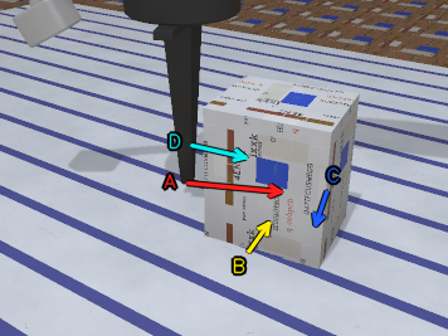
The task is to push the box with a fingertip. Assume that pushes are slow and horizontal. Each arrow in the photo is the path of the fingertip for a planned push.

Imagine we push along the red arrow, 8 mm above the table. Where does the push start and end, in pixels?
From (187, 183) to (280, 191)

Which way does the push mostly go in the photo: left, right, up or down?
right

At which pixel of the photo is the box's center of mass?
(280, 166)

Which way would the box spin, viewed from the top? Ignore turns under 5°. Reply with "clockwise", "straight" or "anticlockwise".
clockwise
